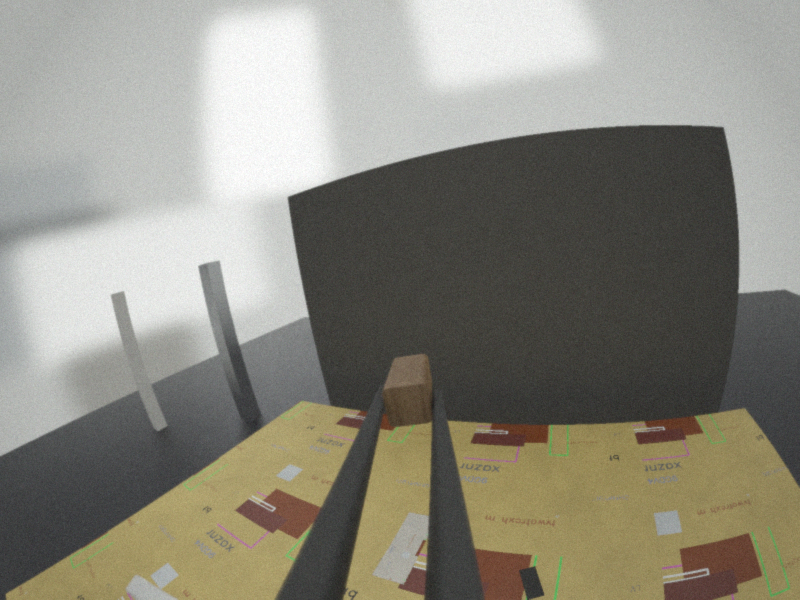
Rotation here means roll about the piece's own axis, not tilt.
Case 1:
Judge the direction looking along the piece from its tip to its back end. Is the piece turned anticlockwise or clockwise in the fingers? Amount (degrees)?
clockwise, 15.6 degrees
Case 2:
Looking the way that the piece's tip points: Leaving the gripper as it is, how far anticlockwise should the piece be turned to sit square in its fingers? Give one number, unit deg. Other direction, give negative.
-15.6
